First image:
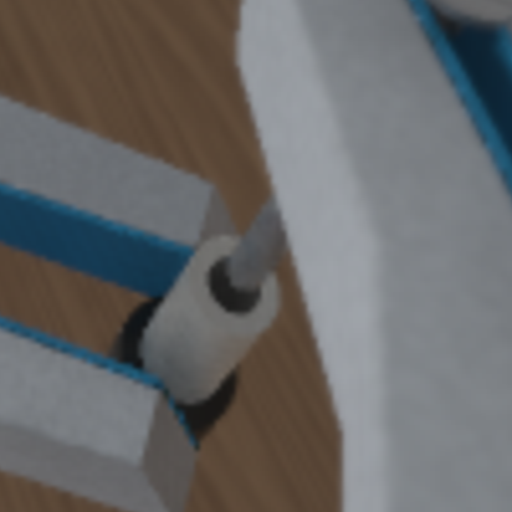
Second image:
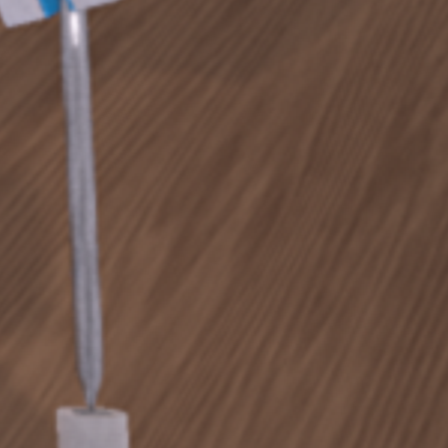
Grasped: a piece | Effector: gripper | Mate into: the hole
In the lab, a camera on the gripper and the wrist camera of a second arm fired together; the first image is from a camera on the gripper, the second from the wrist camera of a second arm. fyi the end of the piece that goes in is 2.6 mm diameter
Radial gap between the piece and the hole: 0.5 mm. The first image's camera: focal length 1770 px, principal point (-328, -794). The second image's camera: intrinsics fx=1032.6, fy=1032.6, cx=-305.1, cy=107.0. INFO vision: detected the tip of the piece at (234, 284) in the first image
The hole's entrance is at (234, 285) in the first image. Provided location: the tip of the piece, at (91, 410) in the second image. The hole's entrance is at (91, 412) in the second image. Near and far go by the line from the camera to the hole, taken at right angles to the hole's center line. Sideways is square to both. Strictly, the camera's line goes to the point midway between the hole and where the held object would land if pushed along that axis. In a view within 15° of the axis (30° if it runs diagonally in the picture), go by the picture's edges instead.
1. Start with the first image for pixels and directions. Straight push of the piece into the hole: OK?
Yes. It's lined up and straight, so push it straight in.
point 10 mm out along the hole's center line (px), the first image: (264, 244)
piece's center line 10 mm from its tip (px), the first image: (264, 243)
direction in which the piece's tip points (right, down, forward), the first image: [0.02, 0.71, 0.71]
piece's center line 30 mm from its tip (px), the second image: (76, 101)
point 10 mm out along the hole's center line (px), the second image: (86, 306)
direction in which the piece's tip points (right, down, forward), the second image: [0.00, 0.99, -0.12]
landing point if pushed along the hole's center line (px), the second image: (91, 412)
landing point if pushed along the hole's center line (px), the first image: (234, 285)
